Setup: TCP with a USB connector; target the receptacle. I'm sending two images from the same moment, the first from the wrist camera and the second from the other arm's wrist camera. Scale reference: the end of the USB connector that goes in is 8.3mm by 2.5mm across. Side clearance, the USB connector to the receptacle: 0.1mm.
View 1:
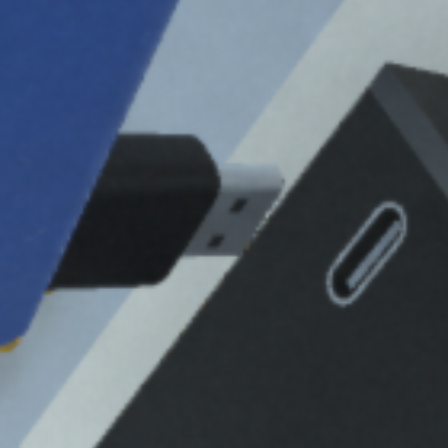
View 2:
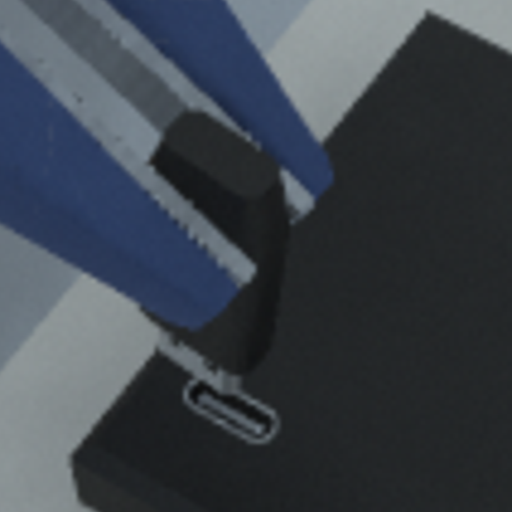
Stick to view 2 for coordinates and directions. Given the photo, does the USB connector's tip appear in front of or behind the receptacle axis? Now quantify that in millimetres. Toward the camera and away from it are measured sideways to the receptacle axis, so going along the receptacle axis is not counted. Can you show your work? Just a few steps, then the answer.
View 2: tip at (200, 363), receptacle at (231, 409)
View 1: tip at (256, 210), receptacle at (366, 253)
Let g be the gap along the axis, d the offset away from view 2's camera, and s the offset to the right in view 2
s ≈ -2.1 mm
In view 2 it looks 4.1 mm out along the axis: 0.5 g + 0.86 d + 0.01 s = 4.1
In view 1 it looks 8.0 mm out along the axis: 0.69 g - 0.72 d - 0.01 s = 8.0
Solving: g = 10.3 mm, d = -1.2 mm
Answer: In front, 1.2 mm
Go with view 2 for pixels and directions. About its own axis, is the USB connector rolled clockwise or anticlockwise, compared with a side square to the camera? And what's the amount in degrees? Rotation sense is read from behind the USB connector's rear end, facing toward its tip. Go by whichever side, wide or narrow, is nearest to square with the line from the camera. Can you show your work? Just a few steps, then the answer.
Across its tip, its midline runs from (161, 336) to (238, 390)
Square to the camera, that would run from (151, 358) to (248, 368)
So it's rolled about 32° clockwise
Answer: Clockwise, 32 degrees
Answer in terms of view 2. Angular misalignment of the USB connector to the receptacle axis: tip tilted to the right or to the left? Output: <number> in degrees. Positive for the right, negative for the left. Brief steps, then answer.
Tip at (200, 363)
30 mm back along its center line: (219, 176)
If it were straight, that would be at (171, 155)
The difference has a component of 45.1 px to the right
At about 13.4 px/mm, that's 45.1 / 13.4 = 3.4 mm
Its rear end leans asin(3.4 / 30) = 7° that way, so its tip points to the left
Answer: -7
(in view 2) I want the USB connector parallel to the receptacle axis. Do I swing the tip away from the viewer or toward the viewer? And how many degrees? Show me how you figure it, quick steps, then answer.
Tip at (200, 363)
30 mm back along its center line: (219, 176)
If it were straight, that would be at (171, 155)
The difference has a component of 24.7 px toward the viewer
At about 10.96 px/mm, that's 24.7 / 10.96 = 2.3 mm
Its rear end leans asin(2.3 / 30) = 4° that way, so its tip points away from the viewer
Answer: Toward, 4 degrees
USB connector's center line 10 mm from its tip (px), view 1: (141, 211)
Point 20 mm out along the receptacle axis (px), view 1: (160, 228)
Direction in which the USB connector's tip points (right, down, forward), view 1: [0.83, 0.02, 0.56]
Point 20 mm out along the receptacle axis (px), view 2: (215, 285)
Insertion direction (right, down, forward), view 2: [-0.01, 0.57, 0.82]
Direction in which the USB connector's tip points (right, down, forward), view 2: [-0.13, 0.52, 0.84]
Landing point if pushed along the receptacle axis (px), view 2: (208, 424)
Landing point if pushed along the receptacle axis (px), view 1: (357, 224)
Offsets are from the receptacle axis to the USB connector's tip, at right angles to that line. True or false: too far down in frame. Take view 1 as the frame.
False
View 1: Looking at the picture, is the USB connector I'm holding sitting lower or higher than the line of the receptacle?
higher
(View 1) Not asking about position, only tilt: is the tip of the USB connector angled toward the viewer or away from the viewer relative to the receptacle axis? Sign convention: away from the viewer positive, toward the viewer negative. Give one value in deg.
-4
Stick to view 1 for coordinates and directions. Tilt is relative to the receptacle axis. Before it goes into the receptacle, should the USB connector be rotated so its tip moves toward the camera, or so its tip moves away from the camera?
It should be rotated so its tip moves away from the camera.
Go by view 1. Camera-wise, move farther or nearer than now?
Nearer
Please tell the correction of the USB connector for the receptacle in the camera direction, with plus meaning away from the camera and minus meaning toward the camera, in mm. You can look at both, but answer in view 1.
-1.3 mm
